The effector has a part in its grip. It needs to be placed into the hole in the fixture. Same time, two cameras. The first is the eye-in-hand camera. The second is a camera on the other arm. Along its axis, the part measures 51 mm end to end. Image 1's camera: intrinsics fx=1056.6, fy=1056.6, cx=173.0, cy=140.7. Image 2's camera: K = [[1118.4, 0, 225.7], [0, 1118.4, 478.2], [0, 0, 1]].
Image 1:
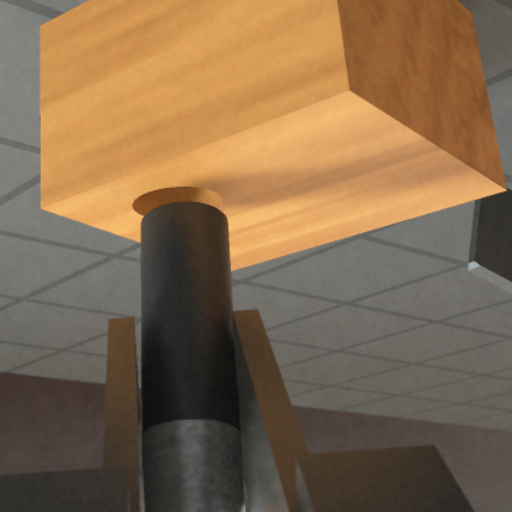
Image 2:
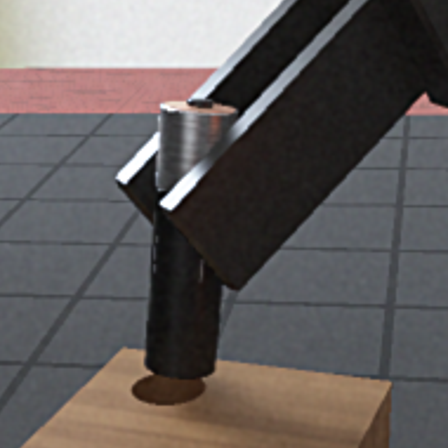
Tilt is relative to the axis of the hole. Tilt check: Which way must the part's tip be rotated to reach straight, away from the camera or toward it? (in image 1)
The tip must be rotated 9° toward the camera.
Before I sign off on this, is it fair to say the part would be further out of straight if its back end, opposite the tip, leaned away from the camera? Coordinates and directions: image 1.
No
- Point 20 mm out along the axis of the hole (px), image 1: x=184, y=321
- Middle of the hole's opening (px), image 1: x=177, y=203
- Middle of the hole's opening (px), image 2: x=168, y=388
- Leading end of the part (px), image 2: x=179, y=368
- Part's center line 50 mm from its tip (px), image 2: x=200, y=106
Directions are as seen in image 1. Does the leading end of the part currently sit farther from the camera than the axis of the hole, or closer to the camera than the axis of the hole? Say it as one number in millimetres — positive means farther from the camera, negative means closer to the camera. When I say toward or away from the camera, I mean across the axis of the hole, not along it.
-2
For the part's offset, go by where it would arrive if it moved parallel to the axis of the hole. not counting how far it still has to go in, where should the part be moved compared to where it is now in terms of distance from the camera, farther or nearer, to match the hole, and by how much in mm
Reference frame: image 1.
farther, 2 mm
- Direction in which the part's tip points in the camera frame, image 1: [-0.02, -0.83, 0.56]
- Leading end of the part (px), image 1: x=184, y=222
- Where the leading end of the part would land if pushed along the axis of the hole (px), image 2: x=180, y=386
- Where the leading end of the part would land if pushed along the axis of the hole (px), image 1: x=182, y=198
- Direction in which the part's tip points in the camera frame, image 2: [-0.09, 0.90, 0.42]
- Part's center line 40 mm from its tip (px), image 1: x=192, y=467
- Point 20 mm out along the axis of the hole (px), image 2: x=162, y=294
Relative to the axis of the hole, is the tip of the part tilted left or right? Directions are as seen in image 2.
Left
